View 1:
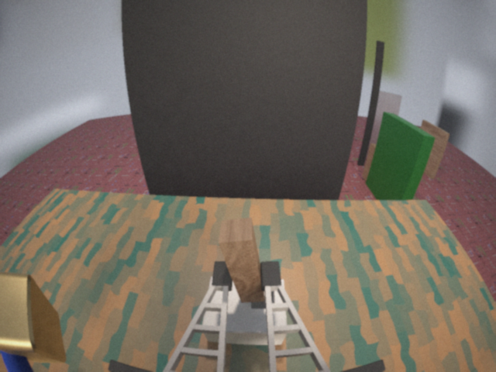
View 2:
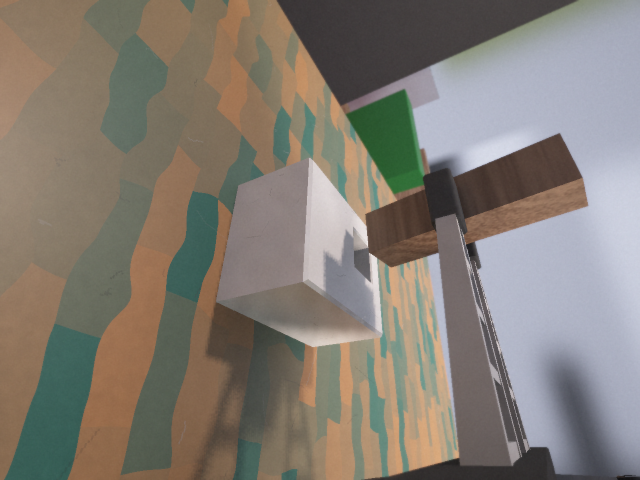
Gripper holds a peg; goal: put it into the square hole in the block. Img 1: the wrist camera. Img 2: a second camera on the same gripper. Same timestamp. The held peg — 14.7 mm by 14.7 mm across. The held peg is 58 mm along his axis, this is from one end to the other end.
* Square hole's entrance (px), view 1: (262, 298)
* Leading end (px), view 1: (252, 292)
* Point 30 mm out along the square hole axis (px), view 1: (265, 275)
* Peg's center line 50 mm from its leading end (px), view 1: (238, 241)
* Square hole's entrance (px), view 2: (363, 255)
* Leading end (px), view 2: (378, 241)
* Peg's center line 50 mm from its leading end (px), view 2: (539, 182)
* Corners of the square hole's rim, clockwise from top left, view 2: (353, 228), (370, 247), (372, 283), (355, 266)
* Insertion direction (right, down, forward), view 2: [-0.88, 0.25, 0.40]
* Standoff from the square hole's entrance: 8.7 mm
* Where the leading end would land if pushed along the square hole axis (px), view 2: (355, 247)
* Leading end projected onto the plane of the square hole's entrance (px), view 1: (252, 298)
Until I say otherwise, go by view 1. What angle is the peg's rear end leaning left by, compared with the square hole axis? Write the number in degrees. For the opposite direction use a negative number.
9
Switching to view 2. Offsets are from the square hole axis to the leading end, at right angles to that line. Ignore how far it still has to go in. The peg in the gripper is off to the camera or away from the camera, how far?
To the camera, 5.8 mm.
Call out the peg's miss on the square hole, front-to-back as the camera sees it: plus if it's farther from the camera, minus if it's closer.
-5.8 mm
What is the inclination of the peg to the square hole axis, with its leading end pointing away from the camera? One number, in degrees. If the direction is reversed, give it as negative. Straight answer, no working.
7
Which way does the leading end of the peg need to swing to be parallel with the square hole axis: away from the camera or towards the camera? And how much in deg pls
Towards, 7°
